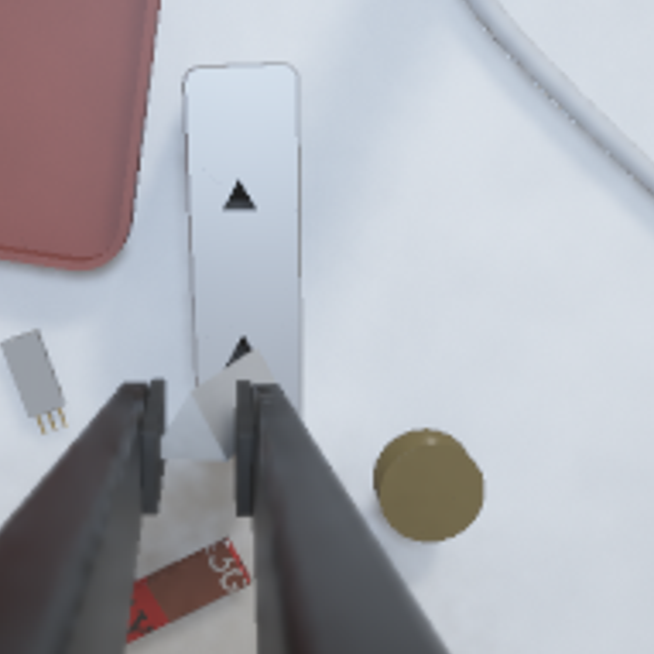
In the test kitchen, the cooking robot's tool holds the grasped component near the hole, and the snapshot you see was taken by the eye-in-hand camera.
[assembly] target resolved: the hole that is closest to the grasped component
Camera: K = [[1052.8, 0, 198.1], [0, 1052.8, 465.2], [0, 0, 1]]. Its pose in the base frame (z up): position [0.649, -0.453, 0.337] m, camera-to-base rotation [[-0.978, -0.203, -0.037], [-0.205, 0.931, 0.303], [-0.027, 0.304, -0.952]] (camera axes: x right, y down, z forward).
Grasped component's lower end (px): (256, 377)
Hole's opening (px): (243, 362)
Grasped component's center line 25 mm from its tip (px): (241, 391)
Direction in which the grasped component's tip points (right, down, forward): [0.18, -0.19, 0.97]
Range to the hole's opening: 26.8 cm

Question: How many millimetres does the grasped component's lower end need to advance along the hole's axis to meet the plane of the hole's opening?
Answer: Can't tell exactly from nearly end-on: about 20 to 47 mm. A look from the side would help.
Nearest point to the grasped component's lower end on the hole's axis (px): (245, 388)
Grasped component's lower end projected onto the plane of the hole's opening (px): (253, 351)

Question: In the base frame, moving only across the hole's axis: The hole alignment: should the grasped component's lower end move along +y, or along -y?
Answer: +y

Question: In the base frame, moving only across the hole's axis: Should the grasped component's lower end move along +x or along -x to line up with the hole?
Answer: +x

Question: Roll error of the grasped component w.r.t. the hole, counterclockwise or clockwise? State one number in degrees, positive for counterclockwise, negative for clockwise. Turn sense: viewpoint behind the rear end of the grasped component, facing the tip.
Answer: -3

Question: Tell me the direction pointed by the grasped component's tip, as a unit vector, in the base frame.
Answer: [-0.17, 0.08, -0.98]

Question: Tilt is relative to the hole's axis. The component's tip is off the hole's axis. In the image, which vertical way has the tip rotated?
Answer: Down

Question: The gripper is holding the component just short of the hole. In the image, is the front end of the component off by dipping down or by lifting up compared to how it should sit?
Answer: down

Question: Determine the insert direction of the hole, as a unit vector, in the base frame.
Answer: [0.00, 0.00, -1.00]
